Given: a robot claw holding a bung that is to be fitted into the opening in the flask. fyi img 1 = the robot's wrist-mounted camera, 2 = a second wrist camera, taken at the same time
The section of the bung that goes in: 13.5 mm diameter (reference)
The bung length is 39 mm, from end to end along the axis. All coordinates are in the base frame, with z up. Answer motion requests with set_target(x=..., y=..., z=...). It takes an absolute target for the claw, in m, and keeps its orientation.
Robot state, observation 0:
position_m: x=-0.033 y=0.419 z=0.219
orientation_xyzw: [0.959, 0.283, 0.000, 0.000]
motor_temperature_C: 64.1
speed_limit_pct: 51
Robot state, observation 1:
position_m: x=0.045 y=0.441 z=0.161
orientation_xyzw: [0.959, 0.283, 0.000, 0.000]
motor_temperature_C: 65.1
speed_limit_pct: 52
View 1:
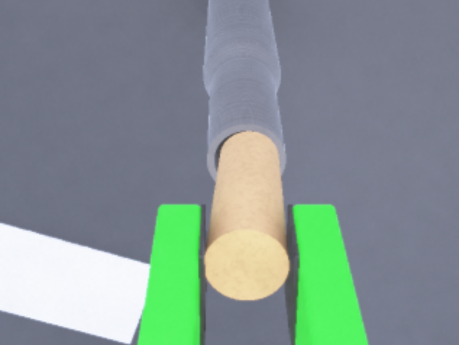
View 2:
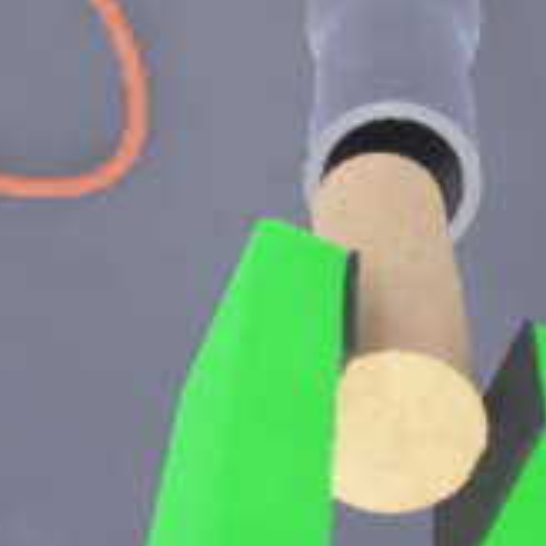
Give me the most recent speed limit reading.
52%
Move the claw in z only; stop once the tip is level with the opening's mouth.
set_target(x=0.045, y=0.441, z=0.158)
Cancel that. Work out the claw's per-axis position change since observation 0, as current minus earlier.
x=0.078 y=0.022 z=-0.058
